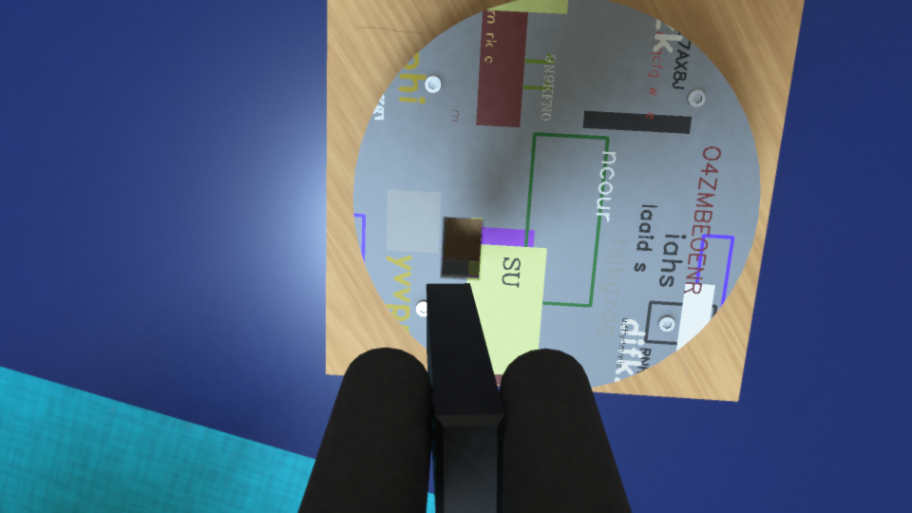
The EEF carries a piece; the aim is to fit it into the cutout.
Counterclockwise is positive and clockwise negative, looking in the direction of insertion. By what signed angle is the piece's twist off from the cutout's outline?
+3°
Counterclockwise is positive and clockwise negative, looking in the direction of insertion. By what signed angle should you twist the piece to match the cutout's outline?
-3°
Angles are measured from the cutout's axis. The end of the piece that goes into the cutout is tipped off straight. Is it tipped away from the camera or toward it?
away
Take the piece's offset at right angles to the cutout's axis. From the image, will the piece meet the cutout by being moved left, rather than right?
No
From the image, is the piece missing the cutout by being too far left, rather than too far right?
Yes
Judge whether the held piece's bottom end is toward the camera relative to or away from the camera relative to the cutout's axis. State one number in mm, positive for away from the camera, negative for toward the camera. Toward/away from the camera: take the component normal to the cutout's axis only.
2.5
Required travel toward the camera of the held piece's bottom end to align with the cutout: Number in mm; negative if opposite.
2.5
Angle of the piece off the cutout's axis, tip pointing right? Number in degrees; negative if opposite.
-5
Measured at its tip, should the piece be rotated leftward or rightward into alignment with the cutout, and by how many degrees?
Rightward, 5°
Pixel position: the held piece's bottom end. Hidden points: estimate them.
(448, 317)
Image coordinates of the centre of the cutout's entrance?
(461, 248)
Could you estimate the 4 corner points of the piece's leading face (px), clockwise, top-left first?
(431, 287), (464, 286), (464, 346), (431, 347)
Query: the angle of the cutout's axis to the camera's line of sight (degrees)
16
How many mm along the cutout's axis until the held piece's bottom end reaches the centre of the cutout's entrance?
41.6 mm
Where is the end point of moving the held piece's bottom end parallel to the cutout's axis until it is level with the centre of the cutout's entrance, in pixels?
(456, 257)
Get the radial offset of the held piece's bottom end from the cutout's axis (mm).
2.6
